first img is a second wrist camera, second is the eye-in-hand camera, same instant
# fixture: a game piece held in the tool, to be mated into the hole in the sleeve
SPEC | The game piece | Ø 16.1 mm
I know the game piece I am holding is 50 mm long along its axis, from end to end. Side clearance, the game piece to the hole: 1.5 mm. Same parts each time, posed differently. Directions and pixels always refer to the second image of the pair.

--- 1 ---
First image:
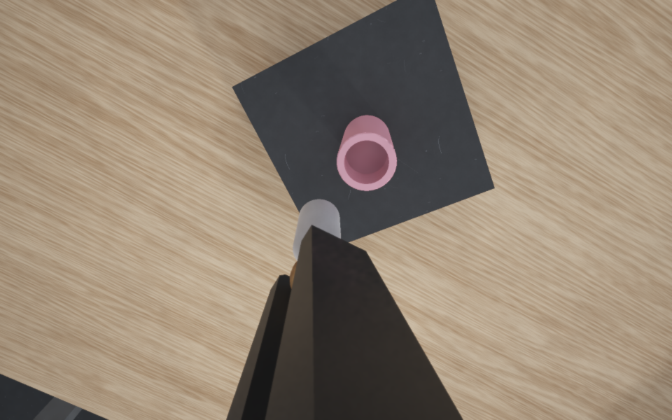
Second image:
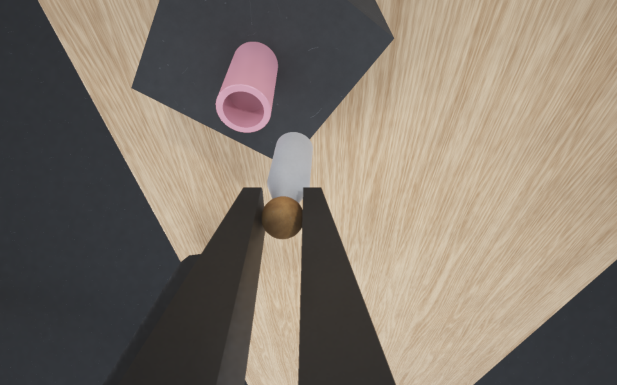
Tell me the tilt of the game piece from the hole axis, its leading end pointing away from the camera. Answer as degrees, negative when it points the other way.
4
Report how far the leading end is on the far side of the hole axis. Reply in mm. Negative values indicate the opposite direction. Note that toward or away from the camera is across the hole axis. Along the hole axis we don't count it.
1.3
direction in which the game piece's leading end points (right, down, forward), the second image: [0.06, -0.65, 0.76]
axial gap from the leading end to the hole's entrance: 19.8 mm

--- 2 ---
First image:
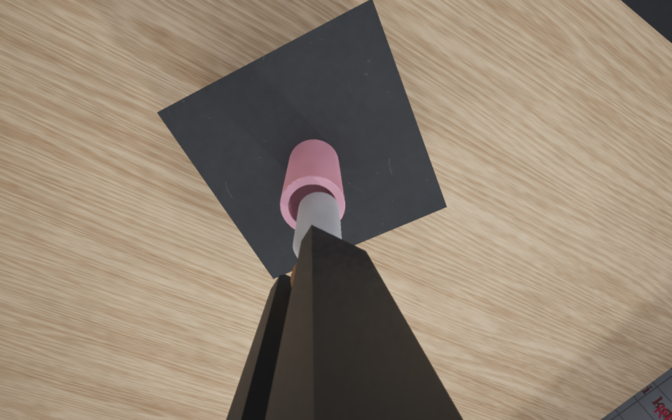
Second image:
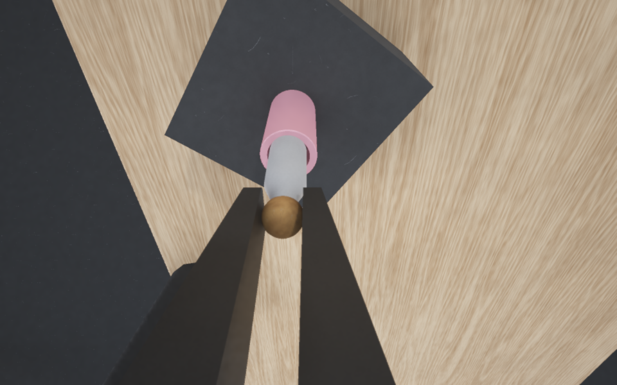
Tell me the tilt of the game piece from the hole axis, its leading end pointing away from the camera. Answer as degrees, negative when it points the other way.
-1
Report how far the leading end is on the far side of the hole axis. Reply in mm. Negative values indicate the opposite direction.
-2.8
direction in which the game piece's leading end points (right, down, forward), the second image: [-0.01, -0.61, 0.79]
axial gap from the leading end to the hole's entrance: 0.3 mm

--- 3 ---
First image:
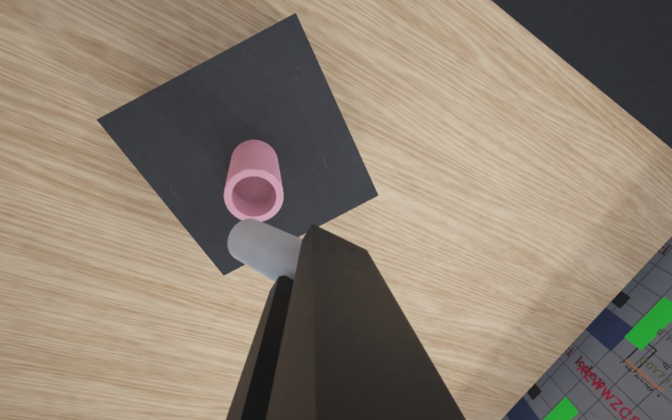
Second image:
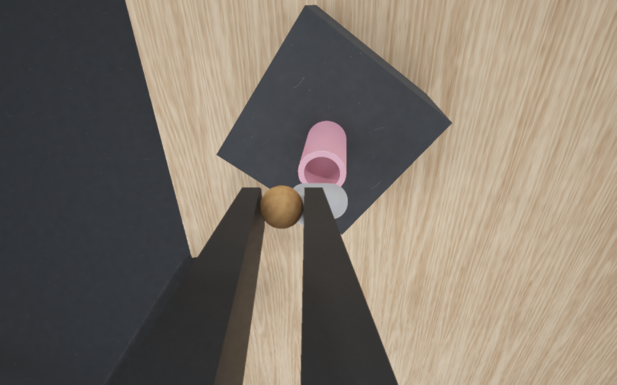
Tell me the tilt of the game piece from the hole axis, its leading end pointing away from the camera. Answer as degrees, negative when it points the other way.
26
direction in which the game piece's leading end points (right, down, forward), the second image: [0.44, -0.02, 0.90]
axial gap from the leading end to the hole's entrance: 27.4 mm

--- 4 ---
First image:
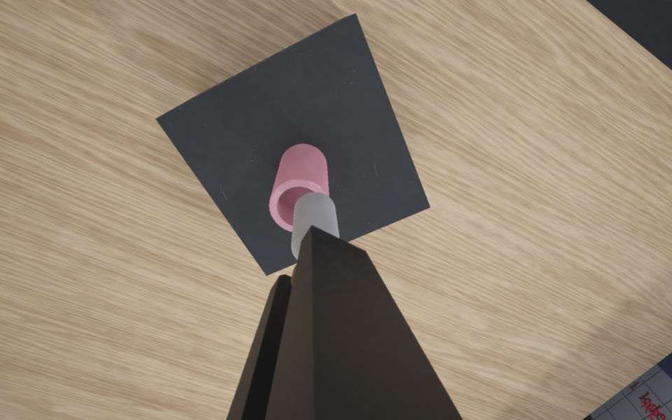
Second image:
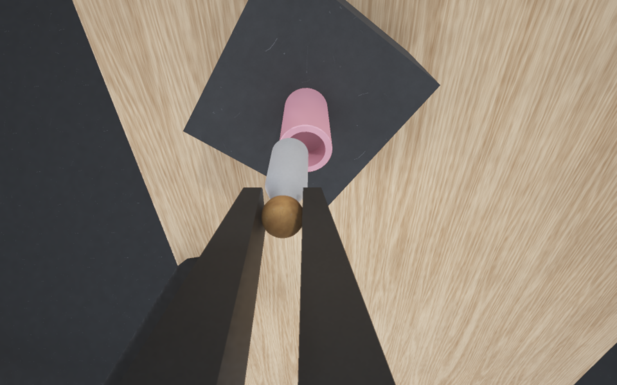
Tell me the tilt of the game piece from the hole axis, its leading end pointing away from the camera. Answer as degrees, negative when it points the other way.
1
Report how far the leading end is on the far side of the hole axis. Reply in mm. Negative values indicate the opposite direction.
-3.4
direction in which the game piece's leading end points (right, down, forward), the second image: [0.01, -0.58, 0.81]
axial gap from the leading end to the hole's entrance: 10.2 mm
